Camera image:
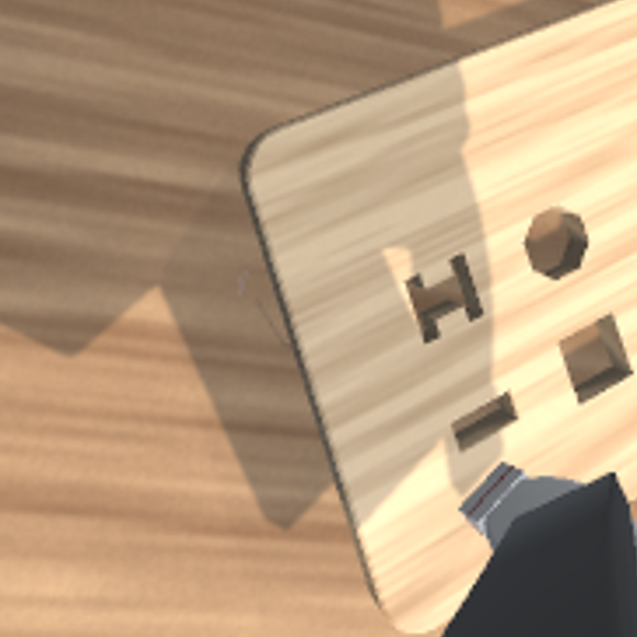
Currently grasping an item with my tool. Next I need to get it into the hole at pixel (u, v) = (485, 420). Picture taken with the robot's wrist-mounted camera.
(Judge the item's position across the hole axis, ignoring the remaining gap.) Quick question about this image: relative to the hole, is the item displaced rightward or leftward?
It's displaced leftward.
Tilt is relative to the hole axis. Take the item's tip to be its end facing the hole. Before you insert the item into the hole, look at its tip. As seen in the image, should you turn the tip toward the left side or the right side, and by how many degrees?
The left side, 7.3 degrees
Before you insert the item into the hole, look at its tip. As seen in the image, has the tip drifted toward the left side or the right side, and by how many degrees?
The right side, 7.3 degrees
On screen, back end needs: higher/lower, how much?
Lower, 7.8°
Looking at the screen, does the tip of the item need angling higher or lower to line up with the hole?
Higher
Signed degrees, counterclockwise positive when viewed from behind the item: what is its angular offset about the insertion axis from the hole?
+17.9
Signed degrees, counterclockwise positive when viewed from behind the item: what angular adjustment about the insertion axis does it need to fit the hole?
-17.9
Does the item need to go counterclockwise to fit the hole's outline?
No
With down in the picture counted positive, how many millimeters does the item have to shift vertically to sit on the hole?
-6.5 mm
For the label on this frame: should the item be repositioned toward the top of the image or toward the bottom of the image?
Top
